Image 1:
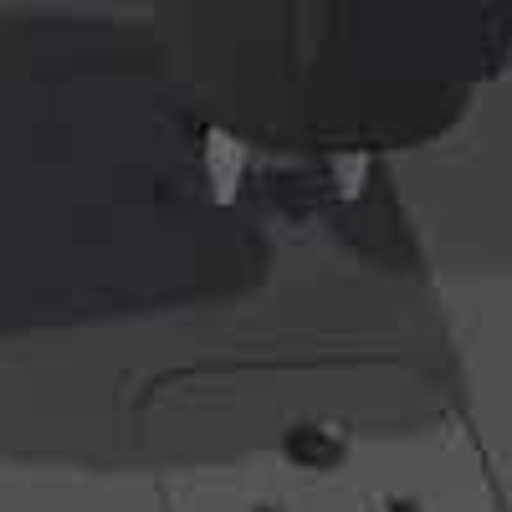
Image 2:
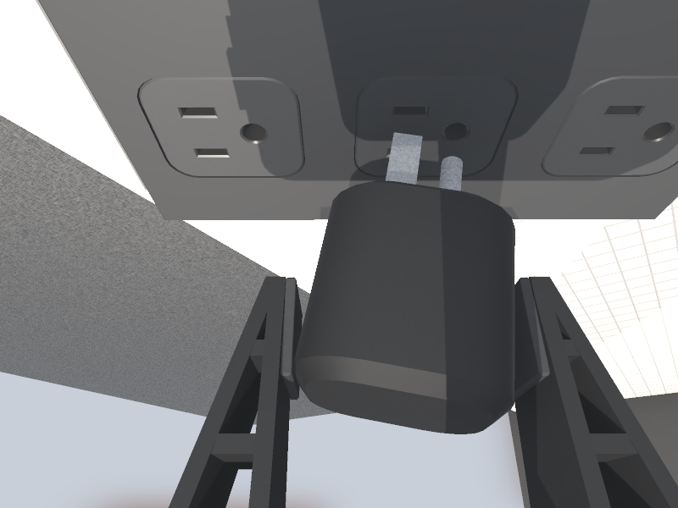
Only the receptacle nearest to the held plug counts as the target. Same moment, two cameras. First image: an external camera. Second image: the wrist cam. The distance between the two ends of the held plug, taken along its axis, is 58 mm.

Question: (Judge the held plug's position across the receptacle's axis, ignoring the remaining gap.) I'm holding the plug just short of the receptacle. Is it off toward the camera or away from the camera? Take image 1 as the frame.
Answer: It's off away from the camera.
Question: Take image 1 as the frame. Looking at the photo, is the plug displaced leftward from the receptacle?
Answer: No
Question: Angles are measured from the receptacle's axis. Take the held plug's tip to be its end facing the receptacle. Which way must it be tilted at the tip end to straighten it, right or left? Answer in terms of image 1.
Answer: right
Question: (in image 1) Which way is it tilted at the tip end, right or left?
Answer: left
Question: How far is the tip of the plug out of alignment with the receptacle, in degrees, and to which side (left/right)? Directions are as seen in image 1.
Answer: 3 degrees, left
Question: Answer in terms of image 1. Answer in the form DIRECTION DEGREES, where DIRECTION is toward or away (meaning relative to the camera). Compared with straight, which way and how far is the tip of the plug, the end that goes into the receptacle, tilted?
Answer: away 10
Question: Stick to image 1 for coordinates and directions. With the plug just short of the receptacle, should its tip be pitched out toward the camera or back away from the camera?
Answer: Out toward the camera
